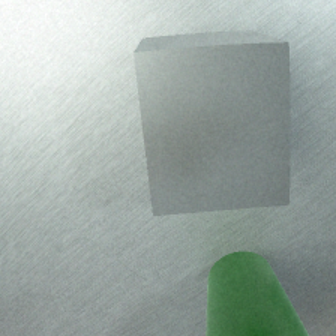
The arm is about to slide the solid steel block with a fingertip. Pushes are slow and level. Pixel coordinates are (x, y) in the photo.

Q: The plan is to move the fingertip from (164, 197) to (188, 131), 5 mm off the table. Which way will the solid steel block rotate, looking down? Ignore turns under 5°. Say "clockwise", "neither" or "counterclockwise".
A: neither
